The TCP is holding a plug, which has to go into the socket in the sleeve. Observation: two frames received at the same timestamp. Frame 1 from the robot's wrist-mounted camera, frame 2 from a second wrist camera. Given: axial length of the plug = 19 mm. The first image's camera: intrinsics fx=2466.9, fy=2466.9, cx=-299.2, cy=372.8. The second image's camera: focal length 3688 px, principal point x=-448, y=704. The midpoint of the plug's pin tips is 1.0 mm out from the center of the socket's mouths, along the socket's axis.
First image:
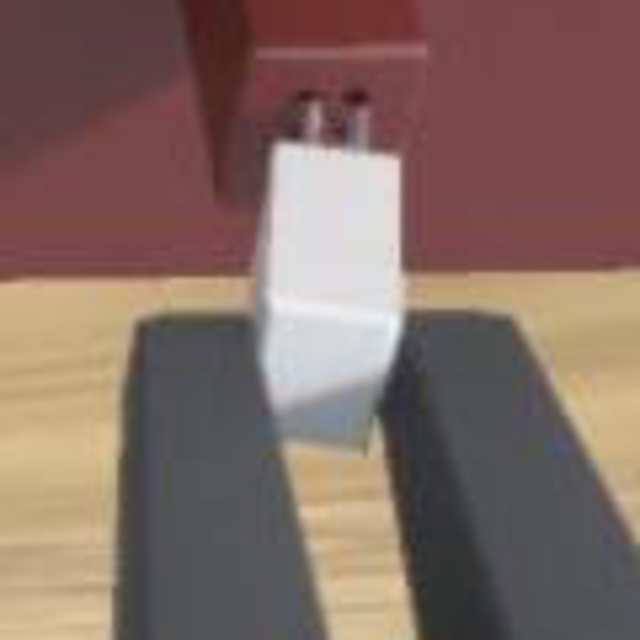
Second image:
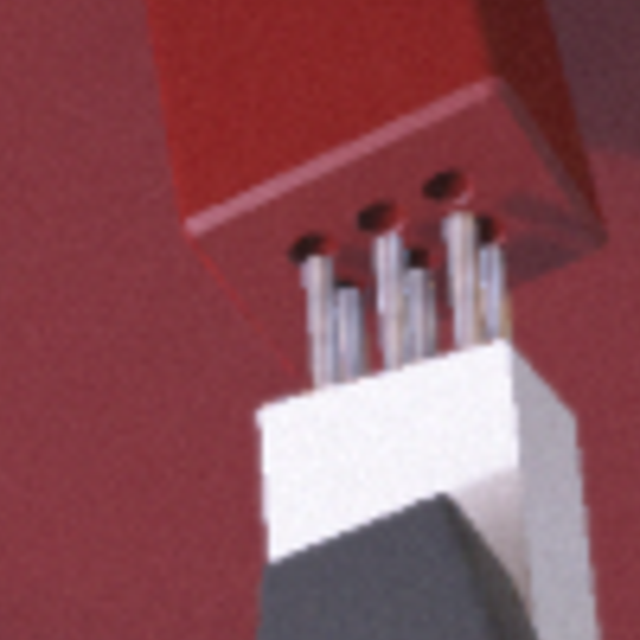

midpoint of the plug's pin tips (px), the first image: x=325, y=150
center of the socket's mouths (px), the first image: x=321, y=135
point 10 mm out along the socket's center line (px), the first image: x=353, y=277
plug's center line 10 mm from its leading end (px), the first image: x=321, y=266
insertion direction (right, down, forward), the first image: [0.00, -0.77, 0.64]
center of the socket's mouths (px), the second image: x=396, y=243
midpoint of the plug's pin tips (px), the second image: x=403, y=259
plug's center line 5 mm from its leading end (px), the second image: x=414, y=387
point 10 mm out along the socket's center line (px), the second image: x=441, y=455
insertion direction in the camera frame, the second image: [0.00, -0.77, 0.64]
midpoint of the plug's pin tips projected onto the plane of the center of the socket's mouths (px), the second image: x=399, y=239
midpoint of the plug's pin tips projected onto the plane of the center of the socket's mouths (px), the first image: x=322, y=137
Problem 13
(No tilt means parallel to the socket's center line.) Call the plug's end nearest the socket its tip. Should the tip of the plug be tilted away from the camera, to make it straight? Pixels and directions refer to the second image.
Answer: Yes
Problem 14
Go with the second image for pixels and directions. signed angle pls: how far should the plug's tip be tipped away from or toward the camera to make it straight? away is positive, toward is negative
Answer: +14.0°
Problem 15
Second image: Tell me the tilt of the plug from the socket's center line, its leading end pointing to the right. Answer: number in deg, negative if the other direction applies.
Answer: 5.7
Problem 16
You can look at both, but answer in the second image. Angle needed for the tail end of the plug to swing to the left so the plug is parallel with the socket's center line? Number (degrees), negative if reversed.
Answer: -5.7
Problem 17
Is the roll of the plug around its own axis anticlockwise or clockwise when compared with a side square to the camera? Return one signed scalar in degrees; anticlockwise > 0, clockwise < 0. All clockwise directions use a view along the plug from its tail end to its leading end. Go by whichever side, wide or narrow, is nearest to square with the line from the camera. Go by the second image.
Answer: 20.0
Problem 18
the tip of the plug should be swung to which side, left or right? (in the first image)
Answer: left
